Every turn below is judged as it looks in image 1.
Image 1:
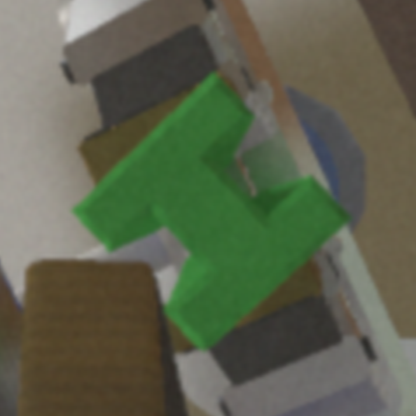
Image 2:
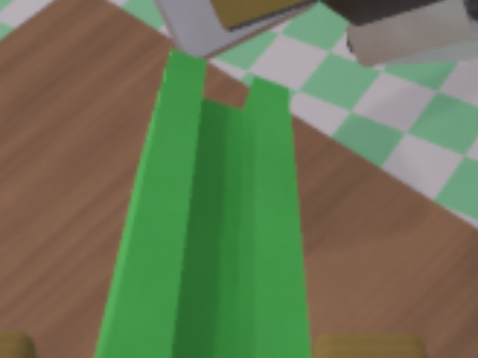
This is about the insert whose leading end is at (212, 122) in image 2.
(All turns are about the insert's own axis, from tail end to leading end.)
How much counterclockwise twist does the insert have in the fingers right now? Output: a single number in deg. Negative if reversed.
18.0

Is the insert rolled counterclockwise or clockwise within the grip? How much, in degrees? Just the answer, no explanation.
Counterclockwise, 18.0°

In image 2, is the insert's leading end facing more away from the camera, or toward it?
Away
